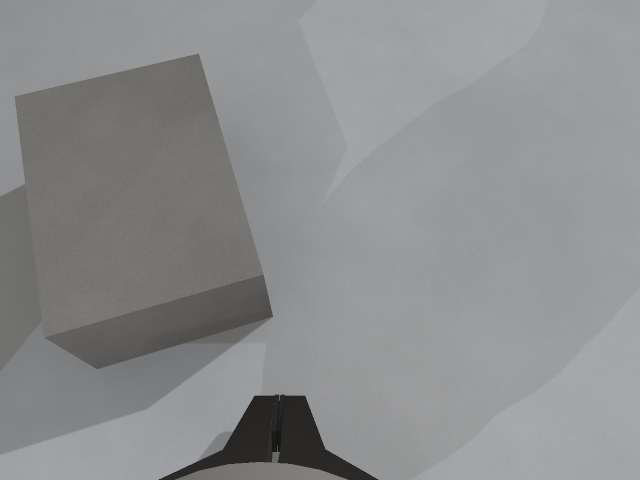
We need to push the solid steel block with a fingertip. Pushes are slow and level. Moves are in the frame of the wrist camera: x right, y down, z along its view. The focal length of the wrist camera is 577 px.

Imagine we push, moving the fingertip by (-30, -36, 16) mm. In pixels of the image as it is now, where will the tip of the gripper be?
(191, 277)

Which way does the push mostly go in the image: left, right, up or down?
up

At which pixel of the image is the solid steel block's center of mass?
(148, 210)

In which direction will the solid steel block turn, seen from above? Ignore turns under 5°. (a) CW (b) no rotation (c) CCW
b
